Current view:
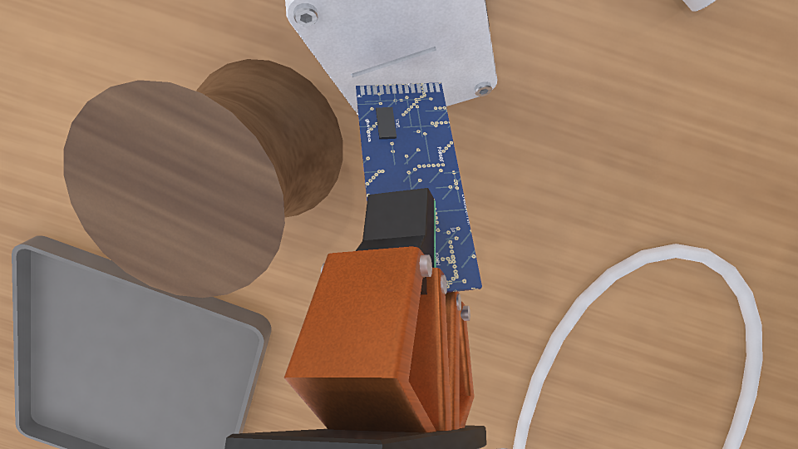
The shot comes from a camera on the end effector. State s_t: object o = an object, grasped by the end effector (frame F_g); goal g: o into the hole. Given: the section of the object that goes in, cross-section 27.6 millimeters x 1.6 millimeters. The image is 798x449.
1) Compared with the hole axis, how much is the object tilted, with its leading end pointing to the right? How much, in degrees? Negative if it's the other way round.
1.2
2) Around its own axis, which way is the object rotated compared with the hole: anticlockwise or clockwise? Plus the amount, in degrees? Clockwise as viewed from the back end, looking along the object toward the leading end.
21.5° clockwise
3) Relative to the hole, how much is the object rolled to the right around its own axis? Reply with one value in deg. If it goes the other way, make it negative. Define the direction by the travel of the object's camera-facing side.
21.5
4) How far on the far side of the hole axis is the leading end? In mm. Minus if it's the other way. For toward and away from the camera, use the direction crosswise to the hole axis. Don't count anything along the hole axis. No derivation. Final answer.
5.3
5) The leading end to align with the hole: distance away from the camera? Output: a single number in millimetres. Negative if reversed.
-5.3
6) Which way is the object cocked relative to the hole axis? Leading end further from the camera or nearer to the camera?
Further
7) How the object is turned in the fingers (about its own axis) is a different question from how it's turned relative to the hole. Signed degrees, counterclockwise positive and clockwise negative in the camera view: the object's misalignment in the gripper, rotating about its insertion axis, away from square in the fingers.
-21.5°
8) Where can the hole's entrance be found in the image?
(392, 62)
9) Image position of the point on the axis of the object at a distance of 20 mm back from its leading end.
(406, 136)
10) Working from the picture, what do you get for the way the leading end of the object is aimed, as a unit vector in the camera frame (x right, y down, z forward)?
[-0.12, -0.90, 0.41]
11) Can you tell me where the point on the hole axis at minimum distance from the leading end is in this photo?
(395, 75)
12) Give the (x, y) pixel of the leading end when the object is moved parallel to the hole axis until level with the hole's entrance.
(396, 72)
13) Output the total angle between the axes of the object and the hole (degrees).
5.2
